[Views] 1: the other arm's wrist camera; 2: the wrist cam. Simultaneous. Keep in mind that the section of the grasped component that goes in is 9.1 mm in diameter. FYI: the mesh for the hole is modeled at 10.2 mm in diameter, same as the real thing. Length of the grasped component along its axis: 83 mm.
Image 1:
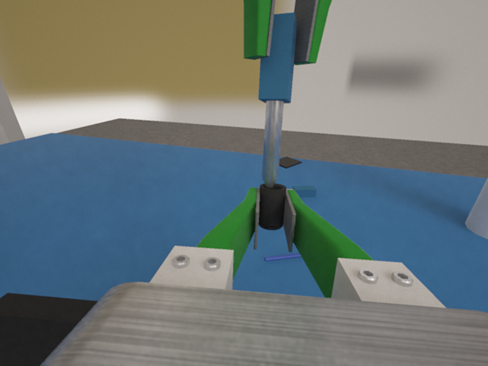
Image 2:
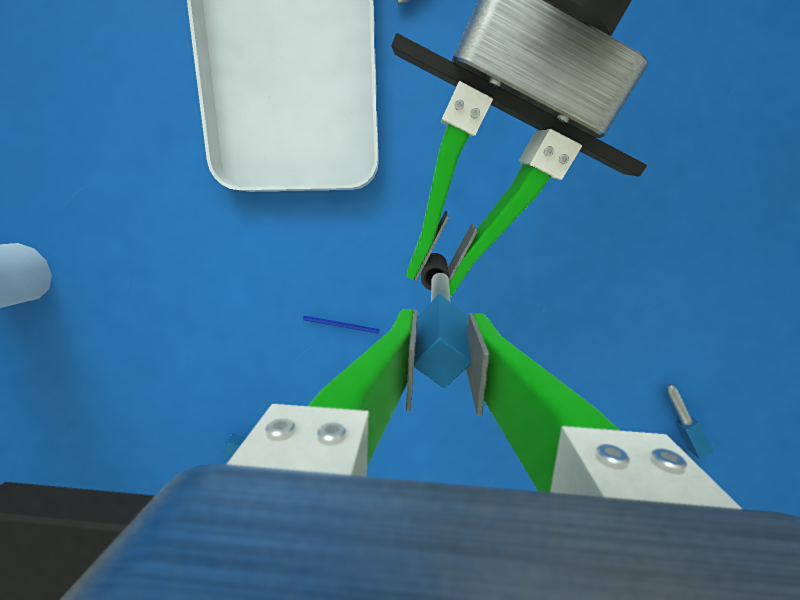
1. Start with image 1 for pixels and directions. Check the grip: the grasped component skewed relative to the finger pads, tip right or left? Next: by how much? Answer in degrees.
Left, 1°
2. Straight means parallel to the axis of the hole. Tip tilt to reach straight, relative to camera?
2° away from the camera.
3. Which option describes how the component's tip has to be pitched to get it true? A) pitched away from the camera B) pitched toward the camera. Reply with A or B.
A
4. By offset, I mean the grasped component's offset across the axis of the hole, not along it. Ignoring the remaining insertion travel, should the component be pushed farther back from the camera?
Yes.
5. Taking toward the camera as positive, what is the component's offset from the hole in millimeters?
1.7 mm
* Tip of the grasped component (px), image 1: (269, 186)
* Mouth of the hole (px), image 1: (273, 186)
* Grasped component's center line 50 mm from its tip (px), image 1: (275, 92)
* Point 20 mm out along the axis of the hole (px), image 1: (275, 151)
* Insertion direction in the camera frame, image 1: [-0.04, 0.96, 0.26]
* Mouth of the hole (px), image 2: (434, 277)
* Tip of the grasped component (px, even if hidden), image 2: (440, 277)
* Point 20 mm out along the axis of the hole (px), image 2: (435, 291)
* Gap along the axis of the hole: 0.2 mm
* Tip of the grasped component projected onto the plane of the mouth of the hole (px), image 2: (440, 277)
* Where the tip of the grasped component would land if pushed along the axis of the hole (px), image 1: (269, 187)
